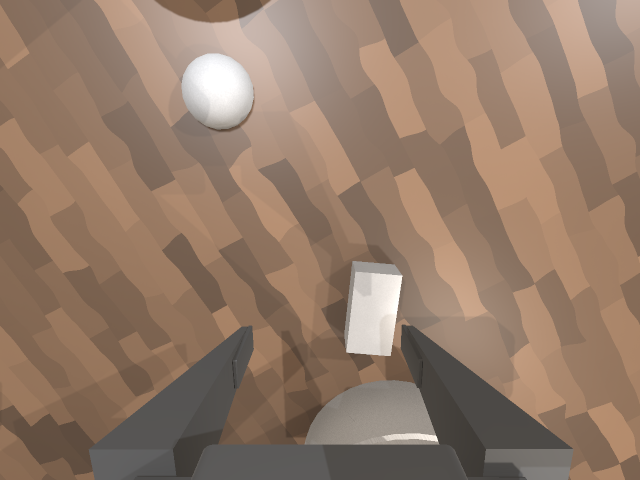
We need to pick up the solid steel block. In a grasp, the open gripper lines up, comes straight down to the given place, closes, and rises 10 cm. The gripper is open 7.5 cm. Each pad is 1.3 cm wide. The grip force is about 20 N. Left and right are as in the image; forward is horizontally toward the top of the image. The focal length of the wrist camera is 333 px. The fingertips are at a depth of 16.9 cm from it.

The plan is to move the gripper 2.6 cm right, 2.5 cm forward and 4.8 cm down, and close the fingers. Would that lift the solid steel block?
Yes.

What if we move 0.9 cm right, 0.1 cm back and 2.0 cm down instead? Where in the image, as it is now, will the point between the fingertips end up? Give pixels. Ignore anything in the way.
(342, 320)

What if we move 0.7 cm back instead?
(326, 349)

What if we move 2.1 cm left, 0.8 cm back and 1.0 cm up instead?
(282, 363)

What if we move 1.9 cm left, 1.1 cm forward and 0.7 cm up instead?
(287, 322)

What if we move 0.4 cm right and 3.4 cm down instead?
(333, 308)

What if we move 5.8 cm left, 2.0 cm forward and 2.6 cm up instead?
(189, 324)
